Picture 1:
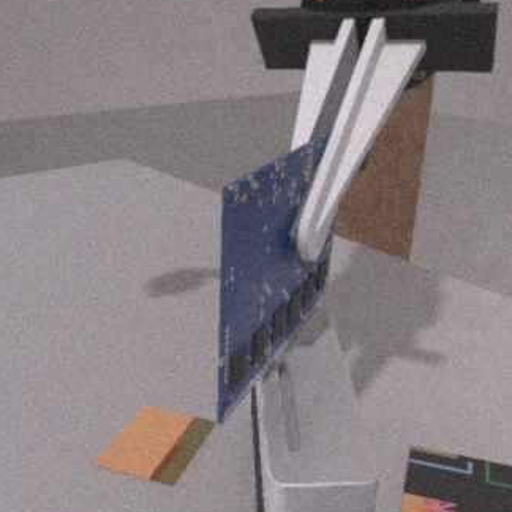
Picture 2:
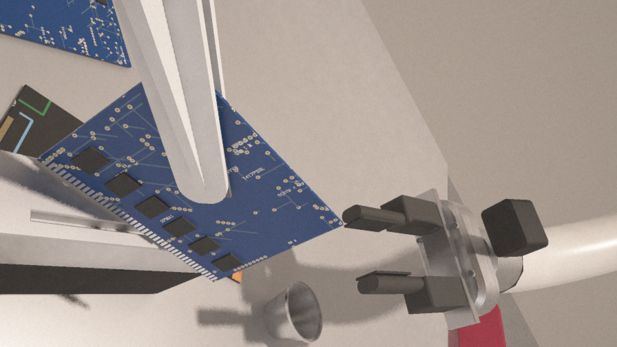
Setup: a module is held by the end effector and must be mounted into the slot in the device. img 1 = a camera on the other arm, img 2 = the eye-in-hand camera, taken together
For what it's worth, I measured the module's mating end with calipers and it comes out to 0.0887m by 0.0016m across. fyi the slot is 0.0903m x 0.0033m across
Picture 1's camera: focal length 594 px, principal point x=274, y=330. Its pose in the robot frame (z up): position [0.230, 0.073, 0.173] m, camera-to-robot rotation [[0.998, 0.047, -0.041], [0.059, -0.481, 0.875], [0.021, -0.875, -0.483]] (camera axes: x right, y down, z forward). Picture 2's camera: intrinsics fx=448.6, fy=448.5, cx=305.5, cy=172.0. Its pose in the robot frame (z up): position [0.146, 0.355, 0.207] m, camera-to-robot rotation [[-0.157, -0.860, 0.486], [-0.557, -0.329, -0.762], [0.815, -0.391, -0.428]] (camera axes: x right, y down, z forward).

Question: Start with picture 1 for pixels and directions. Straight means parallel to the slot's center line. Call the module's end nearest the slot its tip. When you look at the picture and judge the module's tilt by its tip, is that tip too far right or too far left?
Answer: The tip is too far left.

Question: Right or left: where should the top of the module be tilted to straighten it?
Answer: left

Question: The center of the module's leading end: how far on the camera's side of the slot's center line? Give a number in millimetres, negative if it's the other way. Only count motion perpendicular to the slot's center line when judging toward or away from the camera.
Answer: -5

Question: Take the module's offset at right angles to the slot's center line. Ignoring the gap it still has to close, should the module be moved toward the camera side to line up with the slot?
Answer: Yes

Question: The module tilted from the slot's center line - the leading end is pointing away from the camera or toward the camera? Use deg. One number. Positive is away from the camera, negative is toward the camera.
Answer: 2

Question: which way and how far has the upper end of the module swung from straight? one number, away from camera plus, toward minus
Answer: -2°

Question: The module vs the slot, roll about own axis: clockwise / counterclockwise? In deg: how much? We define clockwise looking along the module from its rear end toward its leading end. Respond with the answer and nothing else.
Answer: clockwise, 27°

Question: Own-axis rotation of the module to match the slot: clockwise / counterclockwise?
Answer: counterclockwise

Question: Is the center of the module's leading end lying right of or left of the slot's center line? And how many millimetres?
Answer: 0 mm
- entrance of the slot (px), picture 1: x=281, y=362
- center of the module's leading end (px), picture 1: x=280, y=351
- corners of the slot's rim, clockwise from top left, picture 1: x=268, y=303, x=276, y=303, x=299, y=448, x=288, y=448
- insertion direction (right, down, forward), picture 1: [-0.02, 0.88, 0.48]
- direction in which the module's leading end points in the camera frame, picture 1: [-0.07, 0.86, 0.51]
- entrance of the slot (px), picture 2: x=145, y=230
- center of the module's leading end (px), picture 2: x=137, y=228
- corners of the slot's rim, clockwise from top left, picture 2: x=33, y=210, x=220, y=237, x=221, y=244, x=33, y=220
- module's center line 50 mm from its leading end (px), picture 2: x=232, y=175
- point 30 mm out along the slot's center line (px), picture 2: x=198, y=204
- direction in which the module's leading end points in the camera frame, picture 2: [-0.82, 0.42, 0.39]
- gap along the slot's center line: 1 mm
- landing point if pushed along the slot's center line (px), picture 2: x=135, y=229
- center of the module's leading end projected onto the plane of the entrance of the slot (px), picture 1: x=280, y=354
